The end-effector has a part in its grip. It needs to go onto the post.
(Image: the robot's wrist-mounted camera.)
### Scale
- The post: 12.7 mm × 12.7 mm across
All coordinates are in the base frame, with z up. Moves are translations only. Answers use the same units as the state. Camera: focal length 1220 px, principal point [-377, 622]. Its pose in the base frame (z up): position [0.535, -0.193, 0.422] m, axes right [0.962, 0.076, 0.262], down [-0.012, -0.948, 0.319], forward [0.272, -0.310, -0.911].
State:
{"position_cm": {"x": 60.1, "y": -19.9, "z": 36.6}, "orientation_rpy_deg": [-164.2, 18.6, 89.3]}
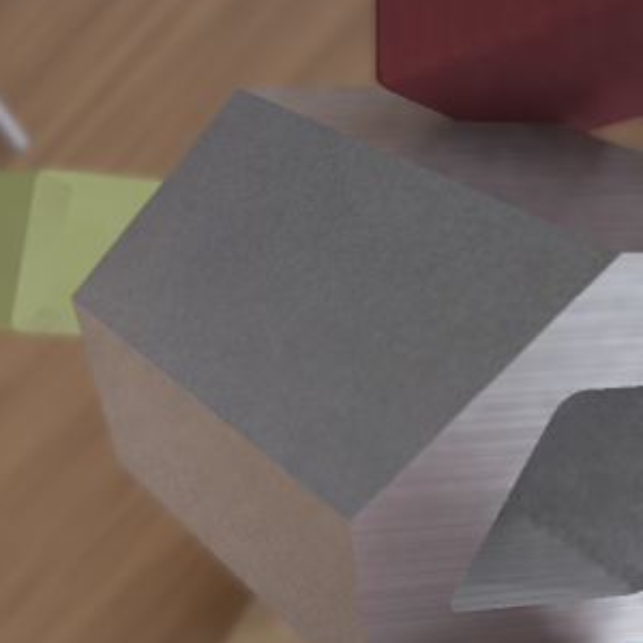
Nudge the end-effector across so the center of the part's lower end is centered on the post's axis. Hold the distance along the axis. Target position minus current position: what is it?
{"x": -0.2, "y": 0.1, "z": 0.0}
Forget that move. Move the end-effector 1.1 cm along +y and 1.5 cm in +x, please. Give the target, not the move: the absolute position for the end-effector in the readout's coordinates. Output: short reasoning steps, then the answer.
Now at {"x": 60.1, "y": -19.9, "z": 36.6}
Move by {"x": 1.5, "y": 1.1, "z": 0.0}
x: 60.1 + 1.5 = 61.6
y: -19.9 + 1.1 = -18.8
z: 36.6 + 0.0 = 36.6
Final answer: {"x": 61.6, "y": -18.8, "z": 36.6}
